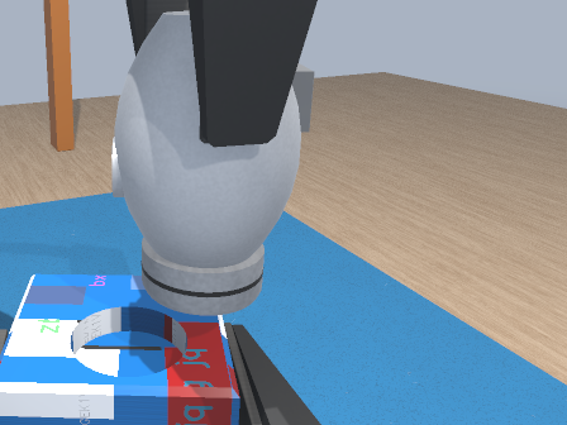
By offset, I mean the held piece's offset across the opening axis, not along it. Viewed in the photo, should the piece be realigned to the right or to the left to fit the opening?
Left
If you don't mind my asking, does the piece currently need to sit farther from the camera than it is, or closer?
closer
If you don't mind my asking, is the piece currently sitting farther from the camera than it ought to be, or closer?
farther
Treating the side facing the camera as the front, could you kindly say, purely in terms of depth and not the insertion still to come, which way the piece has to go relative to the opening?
Toward the front
